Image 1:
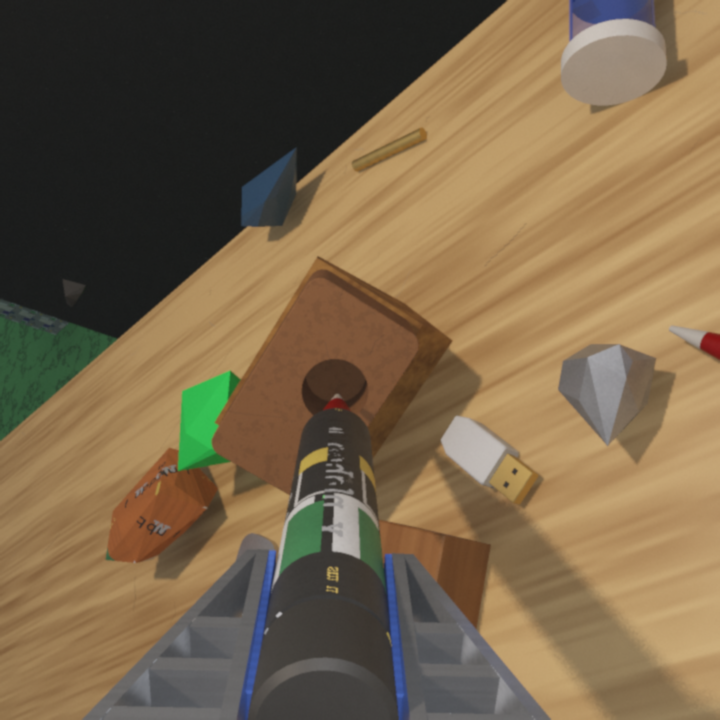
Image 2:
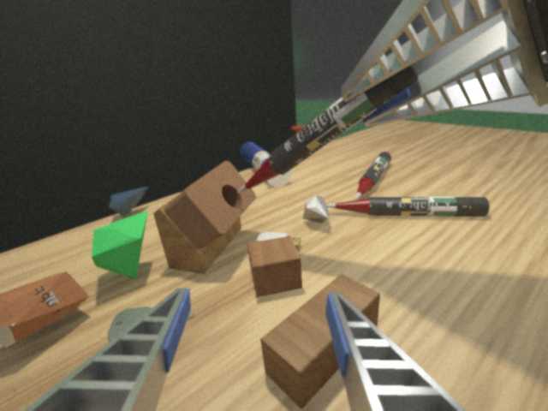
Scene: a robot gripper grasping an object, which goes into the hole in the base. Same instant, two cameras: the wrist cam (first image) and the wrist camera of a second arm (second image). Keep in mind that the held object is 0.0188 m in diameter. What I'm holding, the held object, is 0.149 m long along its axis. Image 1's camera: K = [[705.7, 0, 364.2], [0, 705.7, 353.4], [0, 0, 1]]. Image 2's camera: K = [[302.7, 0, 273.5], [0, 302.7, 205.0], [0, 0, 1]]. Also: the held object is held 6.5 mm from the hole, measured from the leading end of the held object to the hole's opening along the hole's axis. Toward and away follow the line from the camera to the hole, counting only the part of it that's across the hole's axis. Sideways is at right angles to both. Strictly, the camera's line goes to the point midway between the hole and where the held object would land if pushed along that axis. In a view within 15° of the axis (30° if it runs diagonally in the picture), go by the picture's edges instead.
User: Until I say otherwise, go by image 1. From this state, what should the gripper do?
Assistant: It's lined up and straight, so slide it straight in.
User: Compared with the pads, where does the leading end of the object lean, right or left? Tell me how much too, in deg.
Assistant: 0 degrees
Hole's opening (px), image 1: [334, 391]
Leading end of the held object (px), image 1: [337, 396]
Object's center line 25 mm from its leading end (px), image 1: [336, 420]
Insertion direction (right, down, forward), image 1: [-0.03, -0.22, 0.98]
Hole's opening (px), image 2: [232, 196]
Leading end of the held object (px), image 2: [238, 193]
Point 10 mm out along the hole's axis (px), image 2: [240, 190]
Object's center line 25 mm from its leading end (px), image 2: [259, 177]
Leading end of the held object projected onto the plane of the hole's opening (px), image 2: [233, 196]
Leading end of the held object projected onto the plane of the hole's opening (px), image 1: [337, 391]
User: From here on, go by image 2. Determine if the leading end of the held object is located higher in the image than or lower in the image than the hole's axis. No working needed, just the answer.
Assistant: Lower
